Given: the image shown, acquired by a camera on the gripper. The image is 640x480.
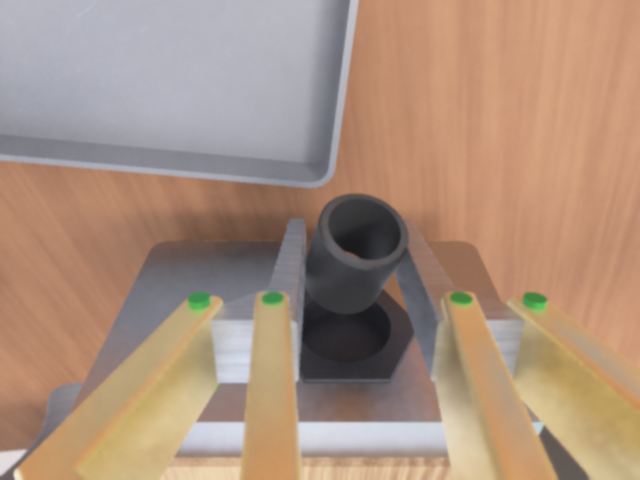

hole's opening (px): (344, 324)
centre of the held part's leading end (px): (342, 277)
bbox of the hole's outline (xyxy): [297, 292, 391, 361]
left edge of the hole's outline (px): (298, 321)
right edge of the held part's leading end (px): (380, 283)
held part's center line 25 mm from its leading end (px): (361, 234)
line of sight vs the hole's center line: 42°
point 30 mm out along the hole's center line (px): (347, 252)
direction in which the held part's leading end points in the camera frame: [-0.18, 0.55, 0.81]
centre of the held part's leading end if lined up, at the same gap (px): (345, 297)
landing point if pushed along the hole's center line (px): (341, 303)
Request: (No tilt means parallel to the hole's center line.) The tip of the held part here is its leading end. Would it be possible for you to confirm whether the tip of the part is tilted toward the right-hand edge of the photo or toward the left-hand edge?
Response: It is tilted toward the left-hand edge.
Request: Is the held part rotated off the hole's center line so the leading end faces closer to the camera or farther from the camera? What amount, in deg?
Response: farther, 18°
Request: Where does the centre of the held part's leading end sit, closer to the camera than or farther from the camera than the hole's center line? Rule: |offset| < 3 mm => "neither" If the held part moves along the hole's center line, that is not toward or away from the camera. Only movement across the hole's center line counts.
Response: farther
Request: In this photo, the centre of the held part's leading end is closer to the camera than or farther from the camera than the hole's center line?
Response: farther
